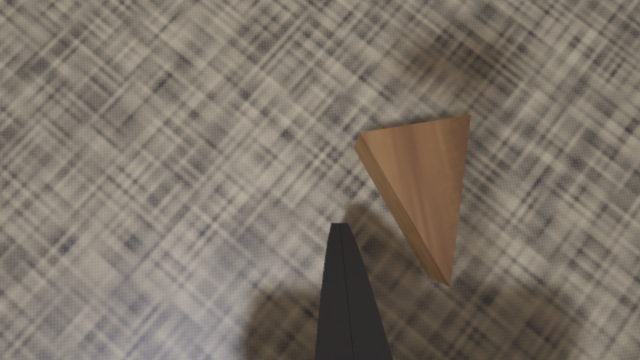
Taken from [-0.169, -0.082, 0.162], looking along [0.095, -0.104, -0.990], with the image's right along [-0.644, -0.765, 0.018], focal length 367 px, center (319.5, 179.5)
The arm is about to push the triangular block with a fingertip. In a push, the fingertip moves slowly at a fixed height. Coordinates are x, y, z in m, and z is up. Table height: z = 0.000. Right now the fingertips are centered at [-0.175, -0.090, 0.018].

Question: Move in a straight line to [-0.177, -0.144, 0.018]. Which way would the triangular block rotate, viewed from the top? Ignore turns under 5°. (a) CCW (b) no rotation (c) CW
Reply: c
